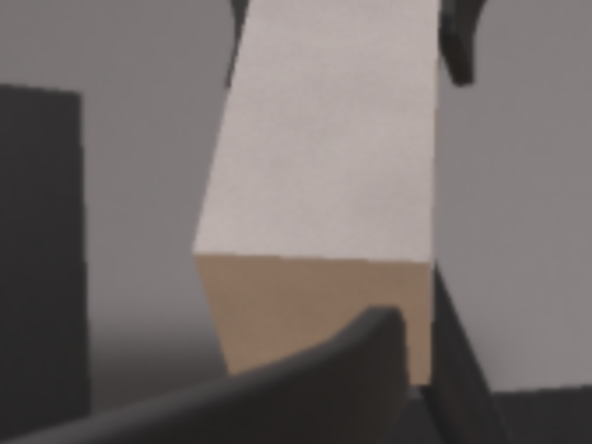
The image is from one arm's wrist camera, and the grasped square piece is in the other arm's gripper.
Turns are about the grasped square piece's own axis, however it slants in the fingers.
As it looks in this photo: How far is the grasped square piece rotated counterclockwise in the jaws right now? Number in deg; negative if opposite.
-19
